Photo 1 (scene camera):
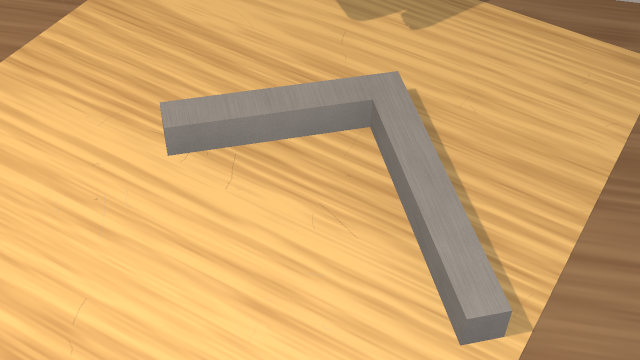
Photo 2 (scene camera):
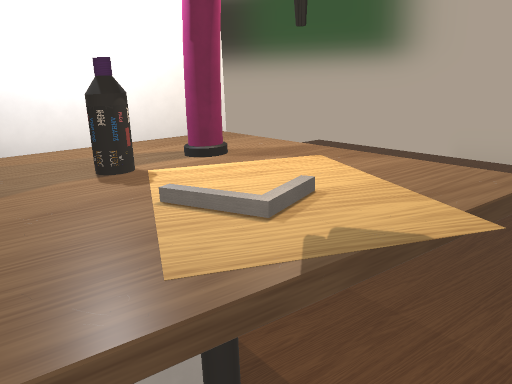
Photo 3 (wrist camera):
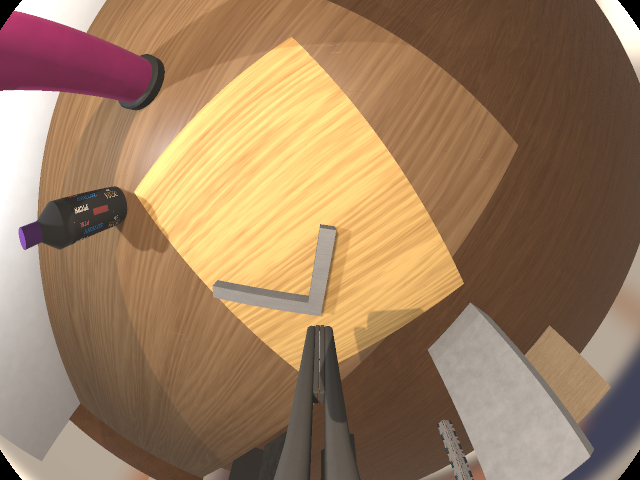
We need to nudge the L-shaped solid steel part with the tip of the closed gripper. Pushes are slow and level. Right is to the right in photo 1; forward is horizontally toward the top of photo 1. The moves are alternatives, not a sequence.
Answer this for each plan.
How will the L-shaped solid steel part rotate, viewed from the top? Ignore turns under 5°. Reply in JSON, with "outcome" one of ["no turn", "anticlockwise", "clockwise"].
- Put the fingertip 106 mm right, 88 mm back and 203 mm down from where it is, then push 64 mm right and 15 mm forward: {"outcome": "anticlockwise"}
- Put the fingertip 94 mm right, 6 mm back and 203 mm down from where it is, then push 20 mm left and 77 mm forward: {"outcome": "no turn"}
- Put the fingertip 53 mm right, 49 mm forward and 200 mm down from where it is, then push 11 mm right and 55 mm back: {"outcome": "anticlockwise"}
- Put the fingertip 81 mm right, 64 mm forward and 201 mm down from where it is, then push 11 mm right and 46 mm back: {"outcome": "no turn"}
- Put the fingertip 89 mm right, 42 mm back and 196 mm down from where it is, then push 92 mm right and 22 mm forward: {"outcome": "anticlockwise"}
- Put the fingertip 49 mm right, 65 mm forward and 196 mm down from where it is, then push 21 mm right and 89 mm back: {"outcome": "anticlockwise"}
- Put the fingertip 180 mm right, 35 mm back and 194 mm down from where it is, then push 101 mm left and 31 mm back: {"outcome": "clockwise"}
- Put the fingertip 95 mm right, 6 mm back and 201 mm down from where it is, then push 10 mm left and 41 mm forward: {"outcome": "no turn"}
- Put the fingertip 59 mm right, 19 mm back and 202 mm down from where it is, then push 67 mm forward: {"outcome": "clockwise"}
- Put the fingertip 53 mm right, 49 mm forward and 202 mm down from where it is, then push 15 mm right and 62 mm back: {"outcome": "anticlockwise"}
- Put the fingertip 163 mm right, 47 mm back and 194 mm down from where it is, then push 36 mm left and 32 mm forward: {"outcome": "no turn"}
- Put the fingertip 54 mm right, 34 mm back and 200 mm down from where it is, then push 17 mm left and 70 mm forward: {"outcome": "clockwise"}
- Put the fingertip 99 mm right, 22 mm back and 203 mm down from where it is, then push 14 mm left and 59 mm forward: {"outcome": "no turn"}
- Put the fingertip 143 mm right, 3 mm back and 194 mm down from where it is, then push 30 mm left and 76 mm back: {"outcome": "clockwise"}
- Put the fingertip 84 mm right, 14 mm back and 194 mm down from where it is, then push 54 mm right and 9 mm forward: {"outcome": "no turn"}
